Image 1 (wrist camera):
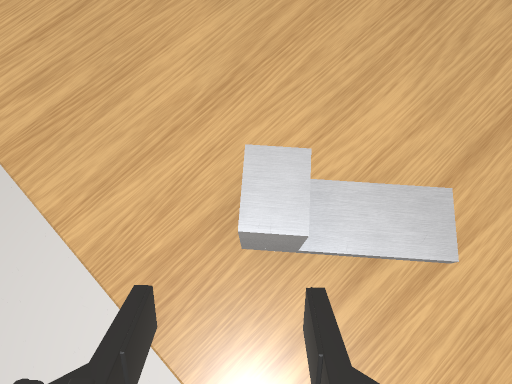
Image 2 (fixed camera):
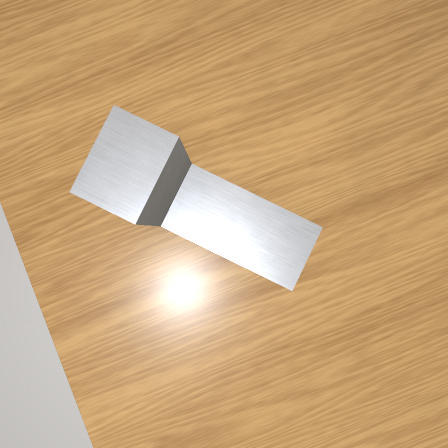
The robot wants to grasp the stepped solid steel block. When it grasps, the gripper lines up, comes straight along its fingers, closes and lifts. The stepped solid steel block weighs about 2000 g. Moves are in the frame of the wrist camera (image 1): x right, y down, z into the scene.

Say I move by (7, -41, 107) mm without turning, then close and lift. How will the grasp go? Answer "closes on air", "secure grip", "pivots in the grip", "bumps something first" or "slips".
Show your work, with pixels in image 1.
Open fingertips: (208, 196) and (294, 197)
Their height above the table: 51 mm
Way in: a finger hits the stepped solid steel block at (308, 234).
Answer: bumps something first
